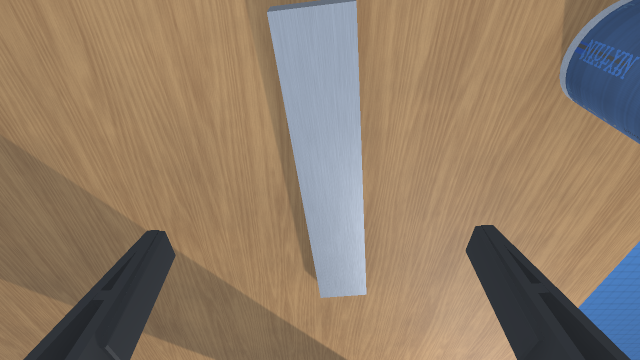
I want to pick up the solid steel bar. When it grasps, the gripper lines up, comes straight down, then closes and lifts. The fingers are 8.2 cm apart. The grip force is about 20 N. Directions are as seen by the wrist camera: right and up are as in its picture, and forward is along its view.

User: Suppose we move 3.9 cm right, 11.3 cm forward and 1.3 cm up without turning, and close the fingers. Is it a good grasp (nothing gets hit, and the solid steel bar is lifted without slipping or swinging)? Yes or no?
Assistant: No

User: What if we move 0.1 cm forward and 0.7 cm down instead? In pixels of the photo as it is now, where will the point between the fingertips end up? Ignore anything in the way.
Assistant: [320, 264]

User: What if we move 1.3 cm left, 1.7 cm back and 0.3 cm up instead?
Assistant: [263, 239]

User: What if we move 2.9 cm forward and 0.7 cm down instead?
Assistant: [320, 244]

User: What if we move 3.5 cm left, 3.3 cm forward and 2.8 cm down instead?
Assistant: [228, 299]
